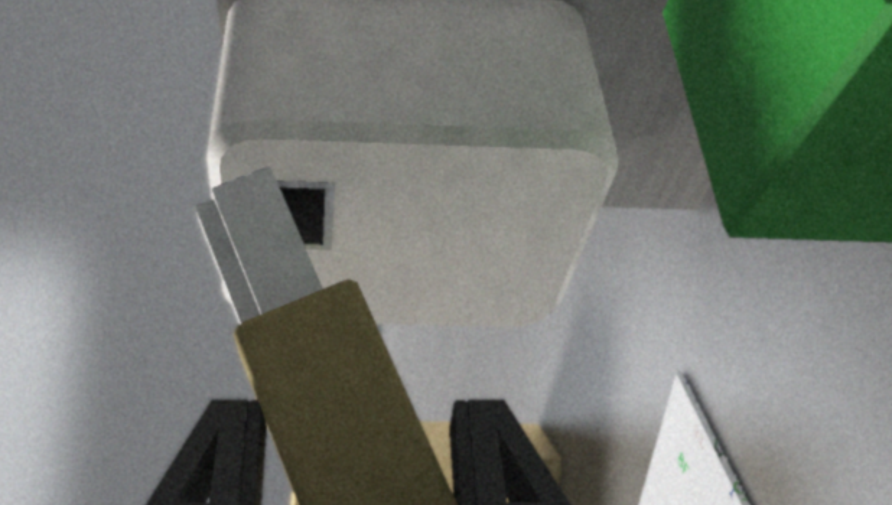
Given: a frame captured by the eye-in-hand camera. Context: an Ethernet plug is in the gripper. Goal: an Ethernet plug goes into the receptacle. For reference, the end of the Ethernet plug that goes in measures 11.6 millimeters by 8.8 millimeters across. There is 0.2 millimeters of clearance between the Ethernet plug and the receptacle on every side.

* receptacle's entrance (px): (297, 216)
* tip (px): (243, 194)
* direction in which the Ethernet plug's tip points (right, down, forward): [-0.40, -0.86, 0.32]
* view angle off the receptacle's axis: 53°
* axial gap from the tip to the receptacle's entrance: 6.5 mm
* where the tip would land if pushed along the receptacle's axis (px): (247, 151)
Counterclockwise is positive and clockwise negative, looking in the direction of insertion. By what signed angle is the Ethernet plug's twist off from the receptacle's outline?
+3°
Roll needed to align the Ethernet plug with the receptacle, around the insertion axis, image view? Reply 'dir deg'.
cw 3
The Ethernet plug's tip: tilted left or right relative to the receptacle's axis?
left
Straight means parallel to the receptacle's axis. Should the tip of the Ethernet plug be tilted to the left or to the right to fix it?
The tip should be tilted to the right.
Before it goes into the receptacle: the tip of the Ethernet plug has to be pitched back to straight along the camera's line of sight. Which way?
Away from the lens
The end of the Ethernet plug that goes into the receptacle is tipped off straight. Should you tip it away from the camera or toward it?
away
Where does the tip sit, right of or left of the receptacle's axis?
left
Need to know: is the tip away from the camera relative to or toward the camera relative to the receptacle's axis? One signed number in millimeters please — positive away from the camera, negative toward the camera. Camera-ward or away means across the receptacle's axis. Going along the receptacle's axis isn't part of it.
-11.8
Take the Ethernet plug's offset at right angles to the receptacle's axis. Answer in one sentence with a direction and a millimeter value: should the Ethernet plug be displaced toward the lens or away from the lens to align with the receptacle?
It should be displaced 11.8 mm away from the lens.
